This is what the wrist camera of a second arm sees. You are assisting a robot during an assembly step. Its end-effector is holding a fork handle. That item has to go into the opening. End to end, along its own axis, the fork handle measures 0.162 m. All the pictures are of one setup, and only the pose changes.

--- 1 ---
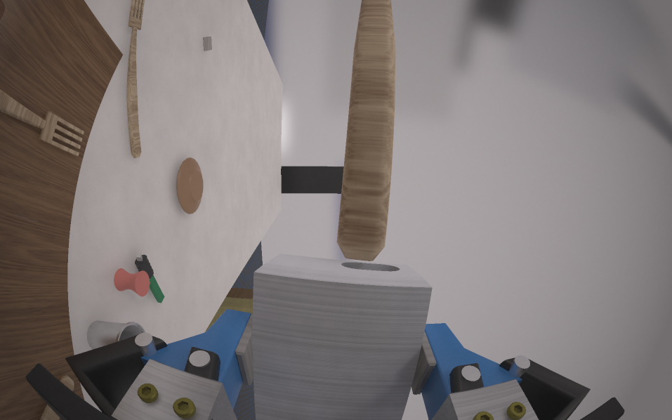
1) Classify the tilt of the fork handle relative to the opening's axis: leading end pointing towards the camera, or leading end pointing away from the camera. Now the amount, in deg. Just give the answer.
0.8° away
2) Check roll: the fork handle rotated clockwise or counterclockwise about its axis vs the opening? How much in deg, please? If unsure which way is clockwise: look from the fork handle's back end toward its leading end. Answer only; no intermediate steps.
8.3° clockwise
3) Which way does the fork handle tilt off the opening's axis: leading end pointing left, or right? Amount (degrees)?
0.4° left
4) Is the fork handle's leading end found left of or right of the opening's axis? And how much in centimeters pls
0.3 cm left
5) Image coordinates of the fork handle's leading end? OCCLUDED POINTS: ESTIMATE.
(359, 258)
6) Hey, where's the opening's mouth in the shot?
(370, 266)
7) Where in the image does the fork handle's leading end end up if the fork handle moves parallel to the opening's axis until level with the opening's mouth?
(358, 264)
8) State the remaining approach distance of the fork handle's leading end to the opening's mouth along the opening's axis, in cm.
0.2 cm

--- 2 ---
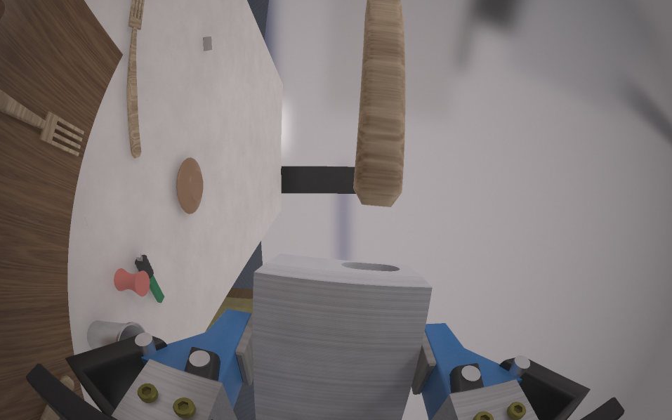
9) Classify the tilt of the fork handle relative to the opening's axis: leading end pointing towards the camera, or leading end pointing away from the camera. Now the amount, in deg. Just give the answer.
0.0°
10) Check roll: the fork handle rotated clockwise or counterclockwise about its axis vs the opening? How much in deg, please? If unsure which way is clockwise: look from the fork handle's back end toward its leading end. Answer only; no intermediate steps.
0.0°
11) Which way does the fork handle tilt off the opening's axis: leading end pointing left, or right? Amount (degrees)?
0.0°
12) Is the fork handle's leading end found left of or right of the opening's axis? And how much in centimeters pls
0.0 cm
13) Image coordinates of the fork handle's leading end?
(376, 205)
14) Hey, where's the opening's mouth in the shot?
(370, 266)
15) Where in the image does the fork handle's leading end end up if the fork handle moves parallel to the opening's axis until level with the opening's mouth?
(370, 266)
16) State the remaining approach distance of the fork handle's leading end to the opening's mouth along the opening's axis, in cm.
1.6 cm

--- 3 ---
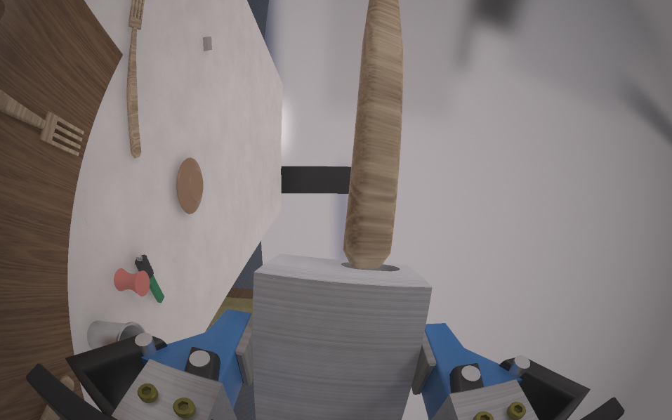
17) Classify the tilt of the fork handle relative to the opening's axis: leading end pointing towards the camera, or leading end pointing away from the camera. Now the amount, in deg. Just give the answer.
0.7° away
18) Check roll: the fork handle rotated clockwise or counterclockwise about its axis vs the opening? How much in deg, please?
21.4° counterclockwise
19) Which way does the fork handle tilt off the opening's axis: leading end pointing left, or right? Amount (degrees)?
1.0° left
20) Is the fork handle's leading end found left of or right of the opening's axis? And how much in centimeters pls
0.1 cm left
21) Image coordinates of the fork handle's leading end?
(365, 266)
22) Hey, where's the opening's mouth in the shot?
(370, 266)
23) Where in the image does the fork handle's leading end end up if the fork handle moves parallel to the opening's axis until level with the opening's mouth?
(365, 267)
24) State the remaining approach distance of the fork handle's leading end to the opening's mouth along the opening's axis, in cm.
0.0 cm

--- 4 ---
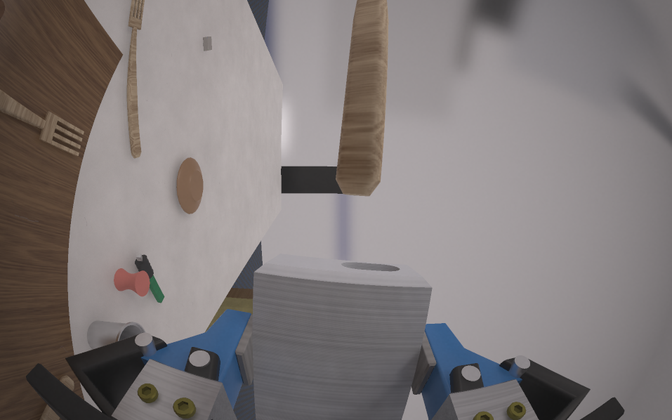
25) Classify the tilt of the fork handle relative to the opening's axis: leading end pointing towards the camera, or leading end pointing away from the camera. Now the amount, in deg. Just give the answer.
1.1° towards
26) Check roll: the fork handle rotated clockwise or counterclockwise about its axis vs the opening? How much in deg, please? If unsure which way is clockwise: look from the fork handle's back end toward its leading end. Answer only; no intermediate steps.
25.5° clockwise
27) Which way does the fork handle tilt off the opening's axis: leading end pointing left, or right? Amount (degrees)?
0.9° left
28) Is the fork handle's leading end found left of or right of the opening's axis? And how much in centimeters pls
0.6 cm left
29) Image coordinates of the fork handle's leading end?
(356, 194)
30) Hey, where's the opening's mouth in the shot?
(370, 266)
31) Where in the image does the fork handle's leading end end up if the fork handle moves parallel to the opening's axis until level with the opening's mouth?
(350, 262)
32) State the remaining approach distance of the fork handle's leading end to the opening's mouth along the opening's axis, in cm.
1.9 cm

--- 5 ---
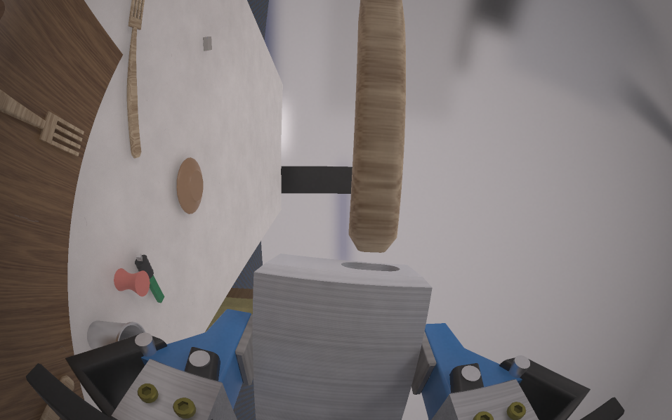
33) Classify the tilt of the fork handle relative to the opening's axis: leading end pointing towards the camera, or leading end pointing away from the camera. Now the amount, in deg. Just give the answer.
11.7° away
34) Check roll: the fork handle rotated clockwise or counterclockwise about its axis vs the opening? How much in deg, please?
0.0°
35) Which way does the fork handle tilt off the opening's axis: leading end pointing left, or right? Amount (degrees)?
0.5° right
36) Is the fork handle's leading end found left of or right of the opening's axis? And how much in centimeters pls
0.0 cm
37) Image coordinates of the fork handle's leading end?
(371, 249)
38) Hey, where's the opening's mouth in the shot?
(370, 266)
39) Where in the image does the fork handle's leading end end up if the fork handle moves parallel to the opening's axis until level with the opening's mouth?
(369, 265)
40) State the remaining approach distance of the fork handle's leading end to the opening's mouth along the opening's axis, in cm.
0.4 cm

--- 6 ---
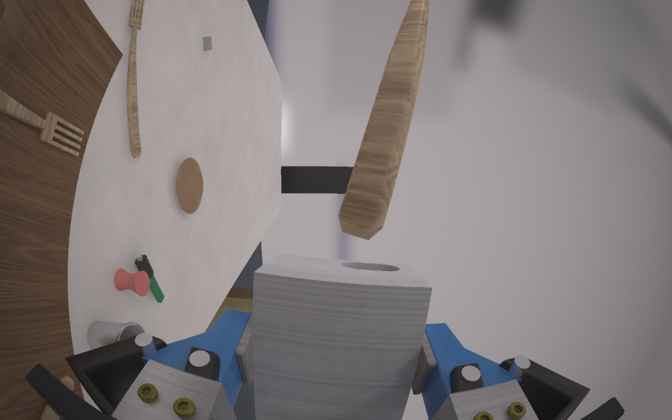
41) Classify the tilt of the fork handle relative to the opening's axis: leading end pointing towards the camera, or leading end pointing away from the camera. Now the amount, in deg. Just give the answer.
8.6° towards
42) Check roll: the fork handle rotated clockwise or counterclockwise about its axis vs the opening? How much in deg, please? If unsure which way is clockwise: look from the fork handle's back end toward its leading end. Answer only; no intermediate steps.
26.9° clockwise
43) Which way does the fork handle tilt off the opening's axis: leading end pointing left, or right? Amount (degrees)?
11.9° left
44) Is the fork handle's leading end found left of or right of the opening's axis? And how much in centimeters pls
0.5 cm left
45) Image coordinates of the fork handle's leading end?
(355, 236)
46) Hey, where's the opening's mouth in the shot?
(370, 266)
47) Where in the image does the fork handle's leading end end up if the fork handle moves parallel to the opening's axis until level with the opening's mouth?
(352, 264)
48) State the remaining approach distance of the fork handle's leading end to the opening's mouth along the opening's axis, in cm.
0.8 cm

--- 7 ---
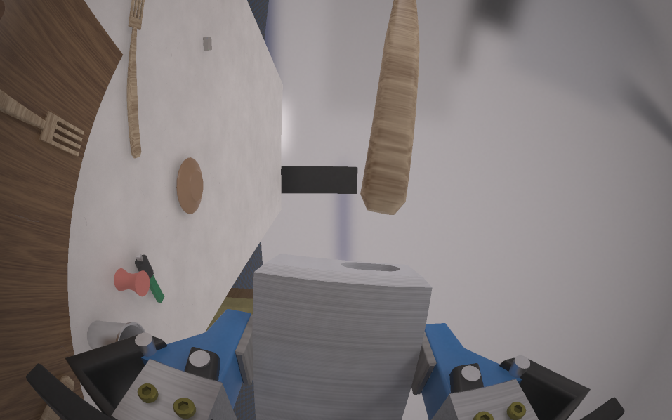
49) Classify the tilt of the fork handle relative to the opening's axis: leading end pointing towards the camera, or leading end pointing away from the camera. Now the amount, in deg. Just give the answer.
6.9° towards
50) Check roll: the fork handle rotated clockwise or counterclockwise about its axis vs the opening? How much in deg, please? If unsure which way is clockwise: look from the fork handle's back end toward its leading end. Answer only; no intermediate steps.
0.0°
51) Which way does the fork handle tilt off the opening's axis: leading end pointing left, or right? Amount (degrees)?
4.8° left
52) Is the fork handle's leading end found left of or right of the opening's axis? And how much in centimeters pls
0.1 cm right
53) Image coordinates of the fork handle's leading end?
(380, 212)
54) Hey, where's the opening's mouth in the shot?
(370, 266)
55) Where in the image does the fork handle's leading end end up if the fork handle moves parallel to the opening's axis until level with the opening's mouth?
(375, 264)
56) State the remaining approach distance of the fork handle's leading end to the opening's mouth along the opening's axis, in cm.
1.5 cm

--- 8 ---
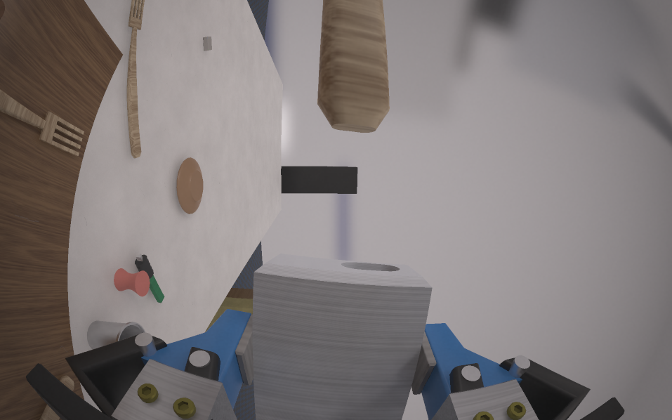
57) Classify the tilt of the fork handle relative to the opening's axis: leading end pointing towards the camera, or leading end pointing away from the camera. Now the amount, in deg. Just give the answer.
2.3° away
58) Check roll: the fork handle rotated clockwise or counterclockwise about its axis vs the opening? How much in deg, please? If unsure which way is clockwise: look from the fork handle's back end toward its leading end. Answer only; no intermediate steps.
18.3° counterclockwise
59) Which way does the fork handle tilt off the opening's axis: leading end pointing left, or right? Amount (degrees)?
3.5° right
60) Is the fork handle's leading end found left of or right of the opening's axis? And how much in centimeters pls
0.6 cm left
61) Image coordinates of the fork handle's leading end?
(354, 128)
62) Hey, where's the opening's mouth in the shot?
(370, 266)
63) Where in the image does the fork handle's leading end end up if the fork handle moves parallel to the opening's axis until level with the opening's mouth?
(339, 292)
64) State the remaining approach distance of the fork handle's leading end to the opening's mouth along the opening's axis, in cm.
2.8 cm
